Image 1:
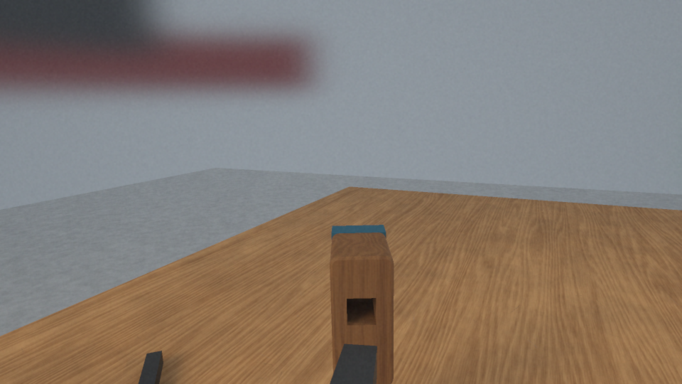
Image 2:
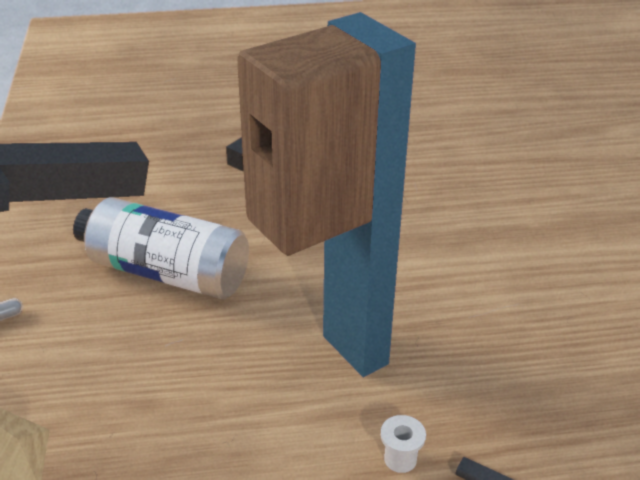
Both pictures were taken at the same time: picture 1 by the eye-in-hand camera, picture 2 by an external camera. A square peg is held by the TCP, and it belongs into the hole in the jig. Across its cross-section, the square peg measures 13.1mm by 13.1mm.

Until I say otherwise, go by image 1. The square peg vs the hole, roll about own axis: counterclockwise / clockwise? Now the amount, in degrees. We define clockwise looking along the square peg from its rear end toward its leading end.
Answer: clockwise, 1.4°
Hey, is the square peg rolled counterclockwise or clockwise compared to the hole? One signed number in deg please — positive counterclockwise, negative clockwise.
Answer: -1.4
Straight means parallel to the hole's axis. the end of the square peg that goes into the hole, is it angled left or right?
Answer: right
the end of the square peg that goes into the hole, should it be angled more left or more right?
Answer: left
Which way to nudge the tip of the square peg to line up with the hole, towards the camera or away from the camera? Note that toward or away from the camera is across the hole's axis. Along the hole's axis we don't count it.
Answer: away
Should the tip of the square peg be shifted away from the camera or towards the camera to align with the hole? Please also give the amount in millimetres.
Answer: away, 3 mm
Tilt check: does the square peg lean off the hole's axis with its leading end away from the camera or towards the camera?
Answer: away
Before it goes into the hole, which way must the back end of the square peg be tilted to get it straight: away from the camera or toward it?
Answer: The back end must be tilted 15.2° away from the camera.
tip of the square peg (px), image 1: (360, 361)
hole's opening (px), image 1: (361, 311)
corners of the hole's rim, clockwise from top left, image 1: (346, 298), (376, 298), (376, 324), (347, 325)
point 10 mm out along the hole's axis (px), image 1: (362, 322)
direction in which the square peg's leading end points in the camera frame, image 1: [0.13, 0.05, 0.99]
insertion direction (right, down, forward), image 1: [0.01, -0.21, 0.98]
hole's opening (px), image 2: (261, 140)
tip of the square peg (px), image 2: (140, 168)
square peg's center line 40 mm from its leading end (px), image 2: (13, 172)
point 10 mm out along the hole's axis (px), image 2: (236, 148)
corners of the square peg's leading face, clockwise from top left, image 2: (136, 141), (149, 161), (144, 196), (131, 175)
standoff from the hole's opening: 45 mm
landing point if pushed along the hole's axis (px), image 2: (257, 129)
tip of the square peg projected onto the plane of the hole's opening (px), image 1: (356, 306)
